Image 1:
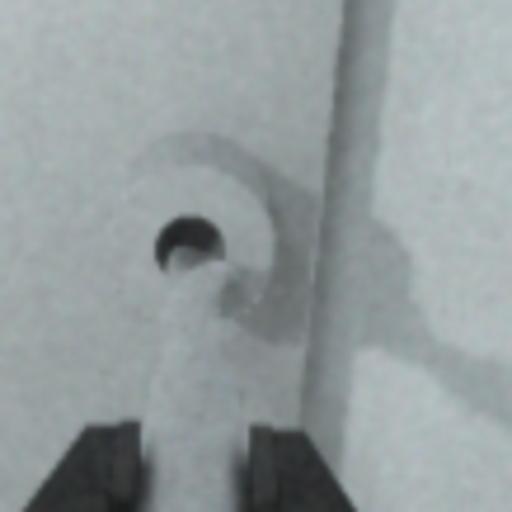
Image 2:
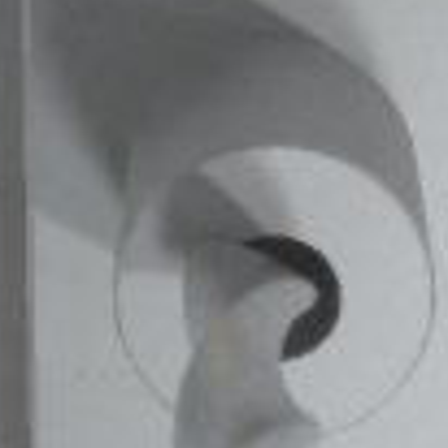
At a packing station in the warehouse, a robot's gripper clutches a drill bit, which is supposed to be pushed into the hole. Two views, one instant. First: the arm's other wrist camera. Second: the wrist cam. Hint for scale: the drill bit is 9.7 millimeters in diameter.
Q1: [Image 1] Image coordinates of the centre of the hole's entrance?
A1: (190, 250)
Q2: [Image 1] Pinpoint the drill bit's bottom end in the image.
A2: (202, 267)
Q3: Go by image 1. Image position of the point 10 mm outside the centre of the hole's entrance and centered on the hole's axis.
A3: (188, 270)
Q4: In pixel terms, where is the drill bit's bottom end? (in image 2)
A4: (249, 278)
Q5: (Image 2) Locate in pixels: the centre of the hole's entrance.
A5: (274, 299)
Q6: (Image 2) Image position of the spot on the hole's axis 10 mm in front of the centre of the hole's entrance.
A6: (275, 350)
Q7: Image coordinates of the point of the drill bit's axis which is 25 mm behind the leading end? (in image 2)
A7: (248, 417)
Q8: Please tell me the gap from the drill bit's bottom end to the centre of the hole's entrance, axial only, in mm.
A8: 1.1 mm
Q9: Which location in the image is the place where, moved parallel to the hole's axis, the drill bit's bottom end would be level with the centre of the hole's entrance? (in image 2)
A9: (249, 272)
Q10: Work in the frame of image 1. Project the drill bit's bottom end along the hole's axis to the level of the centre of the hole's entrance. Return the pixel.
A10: (202, 265)
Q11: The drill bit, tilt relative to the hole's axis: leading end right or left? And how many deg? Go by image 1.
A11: 0 deg
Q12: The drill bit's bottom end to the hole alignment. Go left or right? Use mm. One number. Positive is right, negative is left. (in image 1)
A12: -1.8
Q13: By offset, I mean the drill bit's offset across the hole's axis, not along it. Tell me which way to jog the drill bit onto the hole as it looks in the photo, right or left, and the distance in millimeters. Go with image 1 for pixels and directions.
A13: Left, 1.8 millimeters
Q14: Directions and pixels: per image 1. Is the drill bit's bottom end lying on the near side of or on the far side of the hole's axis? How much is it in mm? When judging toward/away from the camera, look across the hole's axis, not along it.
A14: Far side, 2.1 mm
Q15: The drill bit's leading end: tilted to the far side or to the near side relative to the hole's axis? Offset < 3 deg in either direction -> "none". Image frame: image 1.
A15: none
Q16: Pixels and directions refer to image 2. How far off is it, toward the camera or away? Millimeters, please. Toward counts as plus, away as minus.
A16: +2.1 mm
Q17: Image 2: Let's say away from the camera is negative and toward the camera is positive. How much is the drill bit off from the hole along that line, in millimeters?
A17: +2.1 mm
